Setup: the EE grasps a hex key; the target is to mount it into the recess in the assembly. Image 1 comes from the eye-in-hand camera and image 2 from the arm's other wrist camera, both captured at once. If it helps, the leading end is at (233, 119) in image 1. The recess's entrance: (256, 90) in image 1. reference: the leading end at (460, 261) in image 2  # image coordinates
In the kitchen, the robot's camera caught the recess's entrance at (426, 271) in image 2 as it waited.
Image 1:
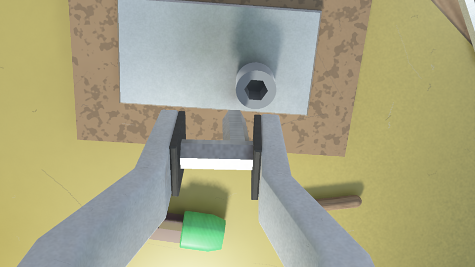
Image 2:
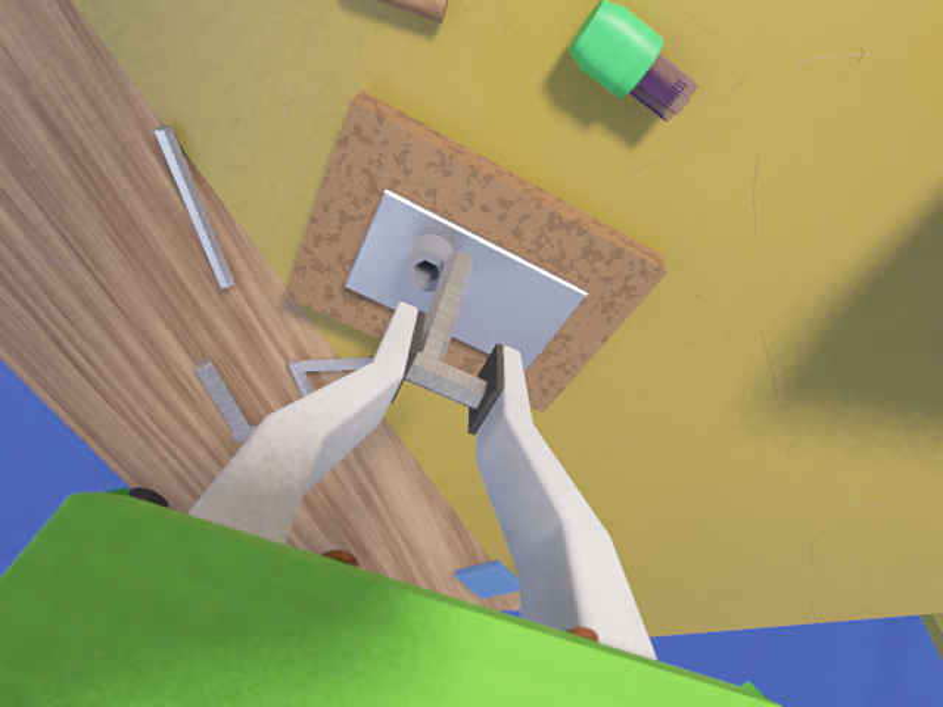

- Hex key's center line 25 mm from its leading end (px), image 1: (235, 136)
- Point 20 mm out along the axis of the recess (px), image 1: (258, 108)
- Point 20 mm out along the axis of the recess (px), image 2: (414, 307)
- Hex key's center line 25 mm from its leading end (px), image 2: (442, 315)
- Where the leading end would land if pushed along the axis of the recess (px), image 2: (462, 256)
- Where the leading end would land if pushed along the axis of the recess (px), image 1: (233, 116)

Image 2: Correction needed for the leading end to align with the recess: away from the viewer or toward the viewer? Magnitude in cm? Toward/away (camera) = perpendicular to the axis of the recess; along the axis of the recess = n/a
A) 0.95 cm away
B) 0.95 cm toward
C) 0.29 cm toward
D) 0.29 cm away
A

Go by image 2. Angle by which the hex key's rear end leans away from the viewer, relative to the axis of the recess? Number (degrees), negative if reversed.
9

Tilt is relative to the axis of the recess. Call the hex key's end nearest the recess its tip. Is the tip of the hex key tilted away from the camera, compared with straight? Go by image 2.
No

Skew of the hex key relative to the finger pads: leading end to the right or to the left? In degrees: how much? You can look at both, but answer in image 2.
3 degrees right
